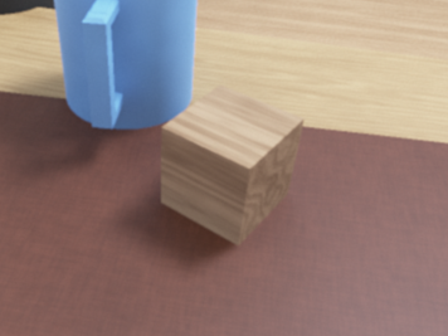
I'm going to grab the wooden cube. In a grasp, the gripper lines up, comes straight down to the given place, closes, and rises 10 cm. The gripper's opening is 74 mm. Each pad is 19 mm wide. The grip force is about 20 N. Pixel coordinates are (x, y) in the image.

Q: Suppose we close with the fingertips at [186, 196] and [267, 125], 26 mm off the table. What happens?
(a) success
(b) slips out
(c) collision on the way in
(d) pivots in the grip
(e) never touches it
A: a
